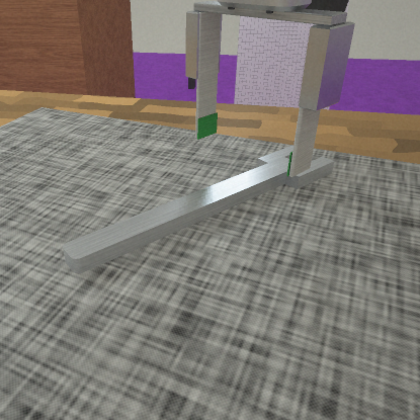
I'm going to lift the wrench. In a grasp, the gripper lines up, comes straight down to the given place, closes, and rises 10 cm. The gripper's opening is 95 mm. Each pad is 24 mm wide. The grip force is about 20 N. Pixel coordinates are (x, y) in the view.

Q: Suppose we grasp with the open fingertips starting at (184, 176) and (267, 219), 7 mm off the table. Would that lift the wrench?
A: Yes
